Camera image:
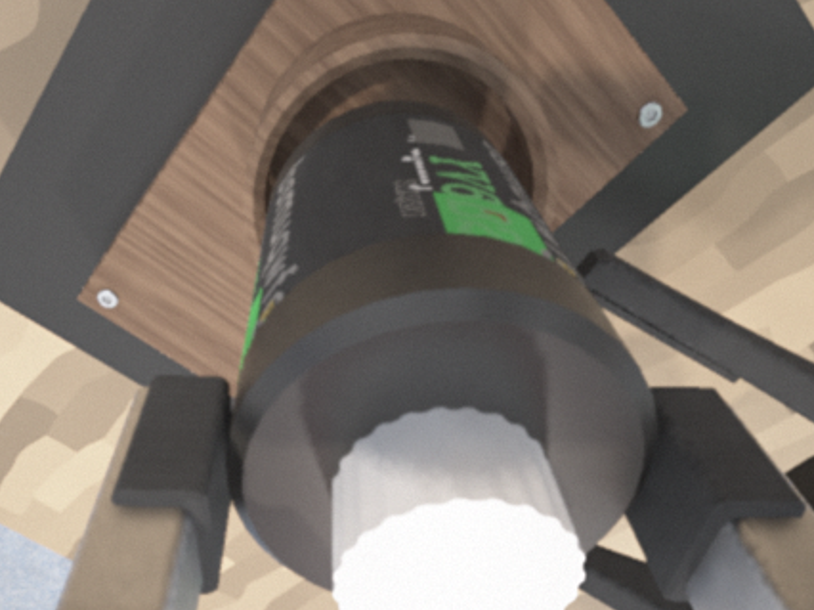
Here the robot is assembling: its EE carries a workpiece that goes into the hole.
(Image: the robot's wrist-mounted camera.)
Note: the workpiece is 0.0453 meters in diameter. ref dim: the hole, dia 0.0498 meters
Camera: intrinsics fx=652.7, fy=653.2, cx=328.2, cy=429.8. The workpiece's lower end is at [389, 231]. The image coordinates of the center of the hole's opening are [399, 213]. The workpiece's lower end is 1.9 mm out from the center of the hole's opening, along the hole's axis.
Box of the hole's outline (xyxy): [263, 61, 536, 330]
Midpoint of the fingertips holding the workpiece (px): [429, 430]
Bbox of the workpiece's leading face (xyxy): [278, 110, 503, 328]
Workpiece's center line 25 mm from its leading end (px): [402, 297]
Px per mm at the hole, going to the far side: 5.2
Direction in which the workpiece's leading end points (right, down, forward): [-0.01, -0.64, 0.77]
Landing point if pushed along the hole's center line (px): [389, 227]
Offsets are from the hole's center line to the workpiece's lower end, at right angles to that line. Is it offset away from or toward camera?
Away
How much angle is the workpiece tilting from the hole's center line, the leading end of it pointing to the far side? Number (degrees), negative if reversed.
0
